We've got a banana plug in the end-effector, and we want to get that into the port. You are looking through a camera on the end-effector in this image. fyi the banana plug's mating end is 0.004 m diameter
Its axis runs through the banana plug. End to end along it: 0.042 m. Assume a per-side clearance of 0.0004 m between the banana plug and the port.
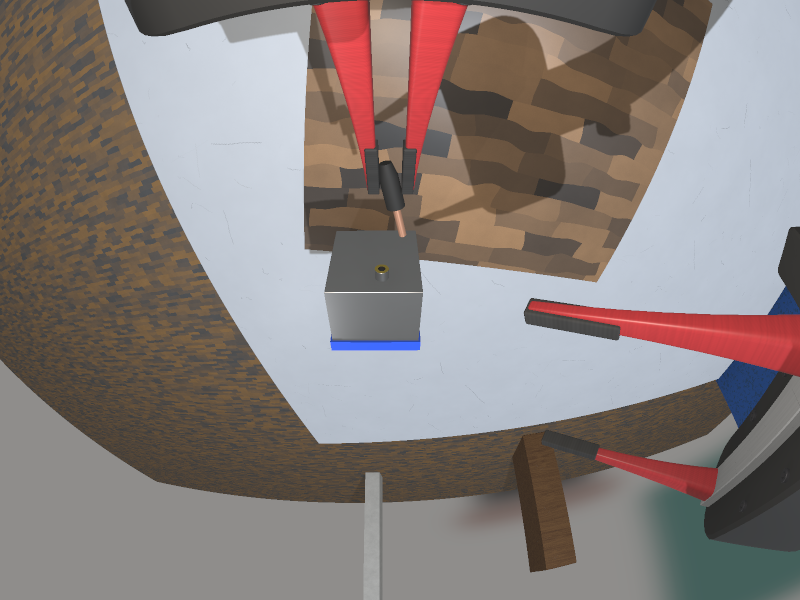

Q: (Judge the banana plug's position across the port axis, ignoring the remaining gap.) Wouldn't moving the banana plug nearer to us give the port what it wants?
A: No
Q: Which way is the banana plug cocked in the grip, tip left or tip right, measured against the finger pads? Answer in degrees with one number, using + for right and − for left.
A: 13
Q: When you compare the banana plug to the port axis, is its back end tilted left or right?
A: Left
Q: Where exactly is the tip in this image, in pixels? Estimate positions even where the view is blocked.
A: (402, 235)
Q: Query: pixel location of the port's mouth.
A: (381, 268)
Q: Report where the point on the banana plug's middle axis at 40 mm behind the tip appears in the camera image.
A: (386, 167)
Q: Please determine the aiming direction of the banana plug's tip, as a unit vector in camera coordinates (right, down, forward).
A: [0.22, 0.71, 0.67]
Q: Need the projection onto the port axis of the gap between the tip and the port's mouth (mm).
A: 36.0 mm
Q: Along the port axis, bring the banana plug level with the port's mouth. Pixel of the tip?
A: (401, 286)
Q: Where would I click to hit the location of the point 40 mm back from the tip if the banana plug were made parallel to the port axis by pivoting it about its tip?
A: (405, 165)
